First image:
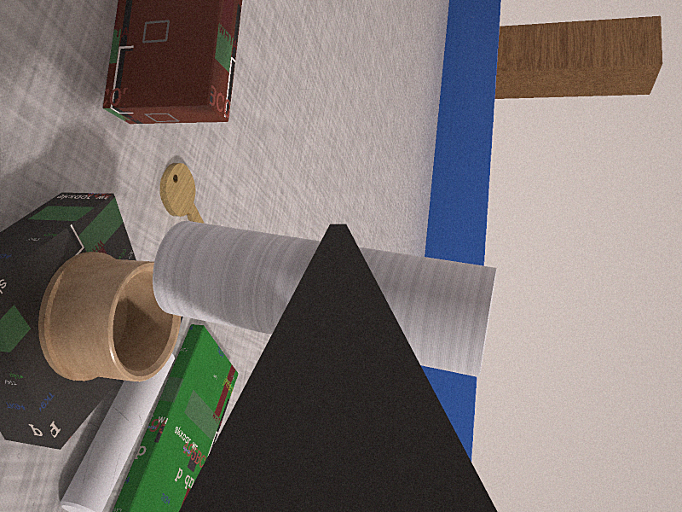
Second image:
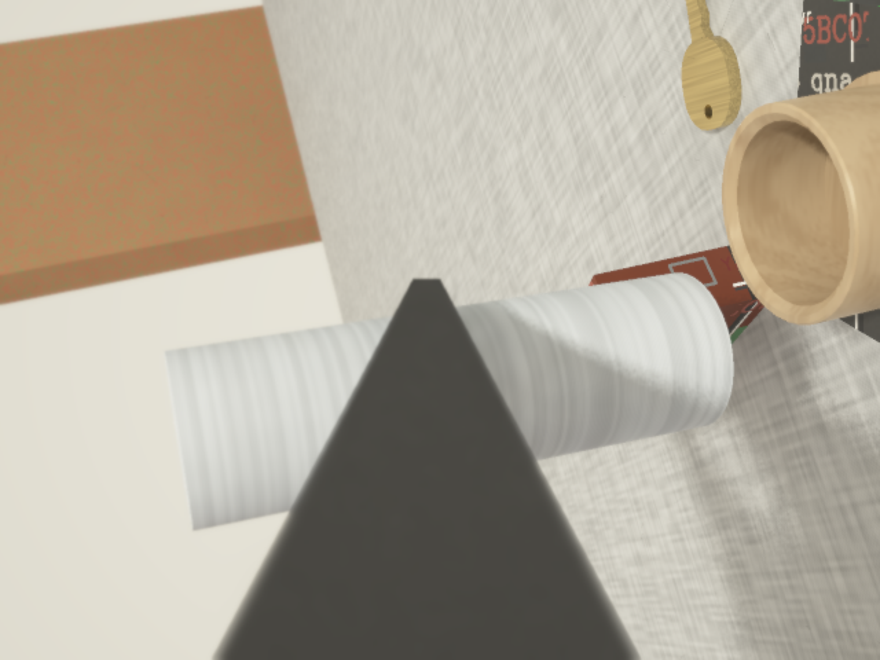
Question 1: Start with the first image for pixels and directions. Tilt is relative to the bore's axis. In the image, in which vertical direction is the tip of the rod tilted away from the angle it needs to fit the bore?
Up

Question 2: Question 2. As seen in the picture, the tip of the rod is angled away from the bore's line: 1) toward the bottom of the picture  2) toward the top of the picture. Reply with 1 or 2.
2

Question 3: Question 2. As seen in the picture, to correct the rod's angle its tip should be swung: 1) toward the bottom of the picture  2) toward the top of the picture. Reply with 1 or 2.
1

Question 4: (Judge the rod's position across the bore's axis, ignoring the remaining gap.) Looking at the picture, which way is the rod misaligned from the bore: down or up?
Up

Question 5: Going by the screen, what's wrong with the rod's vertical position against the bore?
It's high

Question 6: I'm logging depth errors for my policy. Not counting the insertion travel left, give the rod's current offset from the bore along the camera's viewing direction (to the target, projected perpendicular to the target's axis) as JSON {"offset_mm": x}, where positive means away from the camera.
{"offset_mm": -13}

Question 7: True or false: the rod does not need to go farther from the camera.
False

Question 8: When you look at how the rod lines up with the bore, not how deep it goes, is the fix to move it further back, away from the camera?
Yes
